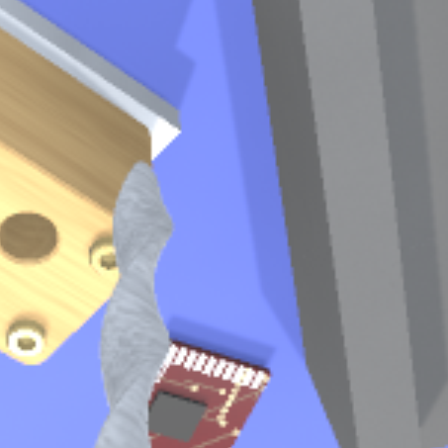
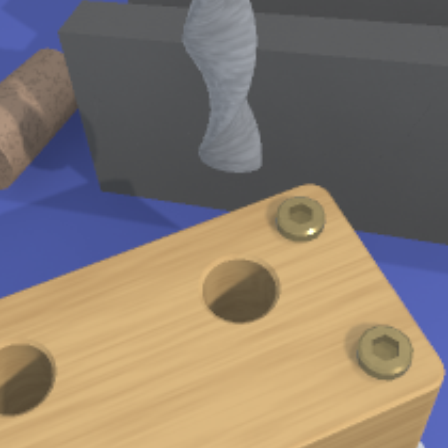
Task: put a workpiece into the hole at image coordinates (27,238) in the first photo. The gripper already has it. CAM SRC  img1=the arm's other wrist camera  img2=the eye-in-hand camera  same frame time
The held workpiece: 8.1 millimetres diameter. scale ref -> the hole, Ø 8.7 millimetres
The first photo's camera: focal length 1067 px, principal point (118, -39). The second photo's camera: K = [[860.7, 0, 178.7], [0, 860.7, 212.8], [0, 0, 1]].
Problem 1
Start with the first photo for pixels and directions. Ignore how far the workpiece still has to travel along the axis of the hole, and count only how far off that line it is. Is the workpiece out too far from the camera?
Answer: No
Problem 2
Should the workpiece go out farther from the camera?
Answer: Yes
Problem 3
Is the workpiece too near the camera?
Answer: Yes
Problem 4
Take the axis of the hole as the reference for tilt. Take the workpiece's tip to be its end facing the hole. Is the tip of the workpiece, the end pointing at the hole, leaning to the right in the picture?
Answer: Yes
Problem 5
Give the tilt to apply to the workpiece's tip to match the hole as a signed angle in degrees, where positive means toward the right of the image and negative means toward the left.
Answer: -3.7°
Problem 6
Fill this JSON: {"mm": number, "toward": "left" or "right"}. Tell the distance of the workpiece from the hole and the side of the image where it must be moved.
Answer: {"mm": 16.2, "toward": "left"}
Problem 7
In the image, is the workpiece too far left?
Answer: No
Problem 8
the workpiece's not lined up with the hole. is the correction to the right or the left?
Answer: to the left
